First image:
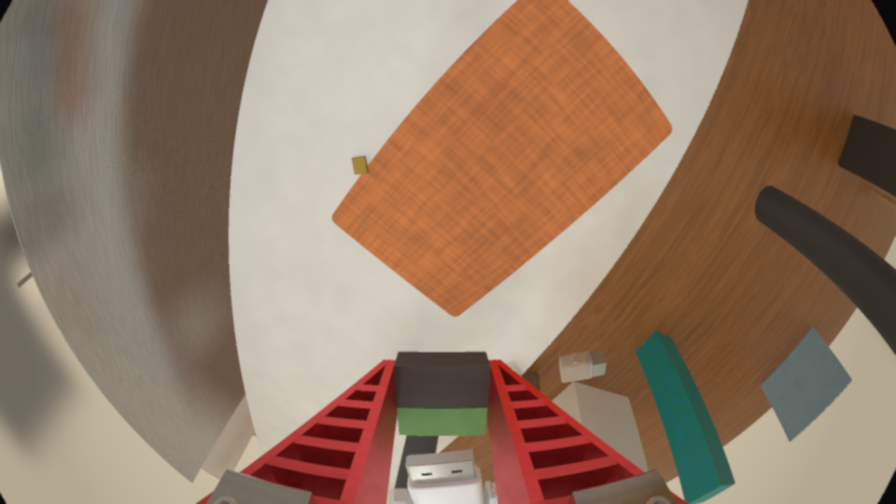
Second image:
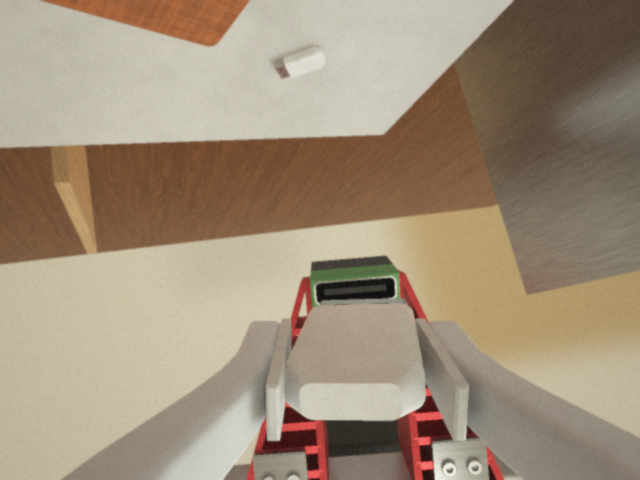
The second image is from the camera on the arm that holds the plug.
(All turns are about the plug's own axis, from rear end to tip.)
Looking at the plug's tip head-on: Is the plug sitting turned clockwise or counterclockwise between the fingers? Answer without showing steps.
clockwise
